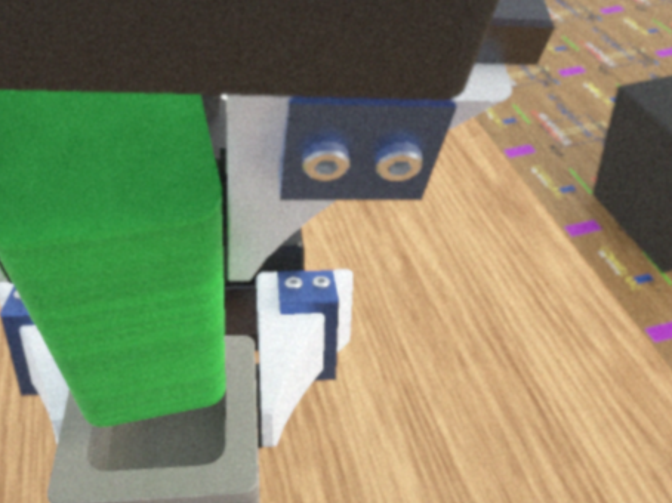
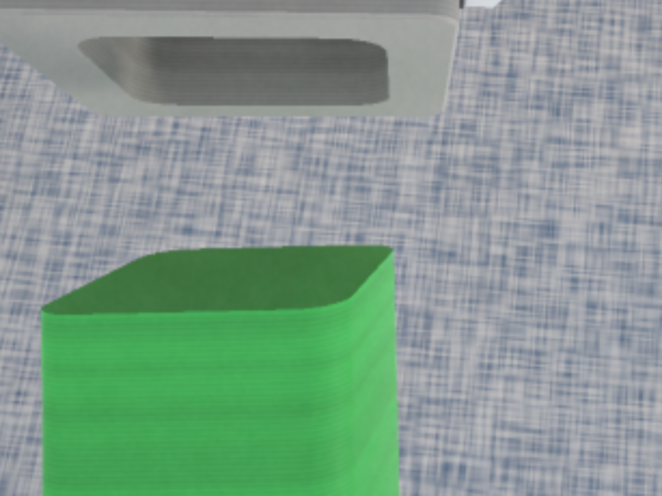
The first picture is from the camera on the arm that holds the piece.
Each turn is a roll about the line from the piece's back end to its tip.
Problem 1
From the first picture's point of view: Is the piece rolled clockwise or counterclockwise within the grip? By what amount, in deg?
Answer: 10° counterclockwise
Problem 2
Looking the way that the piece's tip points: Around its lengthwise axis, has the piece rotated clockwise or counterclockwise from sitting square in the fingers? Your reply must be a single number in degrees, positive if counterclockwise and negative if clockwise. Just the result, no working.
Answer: 10
